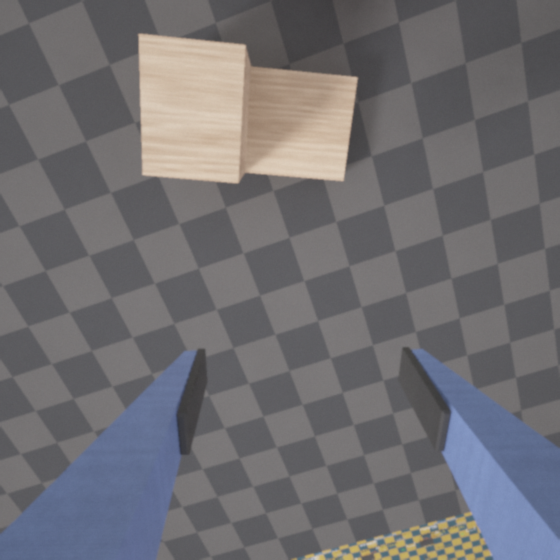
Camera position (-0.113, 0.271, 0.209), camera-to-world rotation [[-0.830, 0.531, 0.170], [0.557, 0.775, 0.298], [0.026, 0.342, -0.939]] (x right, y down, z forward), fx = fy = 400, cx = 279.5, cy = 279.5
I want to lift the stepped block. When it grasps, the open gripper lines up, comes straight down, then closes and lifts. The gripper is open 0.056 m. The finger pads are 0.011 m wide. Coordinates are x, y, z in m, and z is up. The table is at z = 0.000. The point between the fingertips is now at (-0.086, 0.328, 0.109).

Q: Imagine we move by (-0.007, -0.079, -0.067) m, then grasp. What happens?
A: It's held firmly, and lifts cleanly.

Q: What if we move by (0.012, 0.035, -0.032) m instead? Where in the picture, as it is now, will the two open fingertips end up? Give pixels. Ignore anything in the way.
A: (249, 399) and (390, 398)

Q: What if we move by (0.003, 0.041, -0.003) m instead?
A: (277, 453) and (448, 451)

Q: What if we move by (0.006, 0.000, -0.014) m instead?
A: (197, 351) and (370, 350)

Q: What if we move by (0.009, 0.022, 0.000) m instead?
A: (225, 430) and (405, 428)

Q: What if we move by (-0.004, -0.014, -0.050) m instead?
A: (210, 265) and (352, 264)

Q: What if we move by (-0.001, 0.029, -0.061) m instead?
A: (268, 335) and (390, 335)

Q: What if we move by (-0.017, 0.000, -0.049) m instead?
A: (258, 277) and (399, 277)
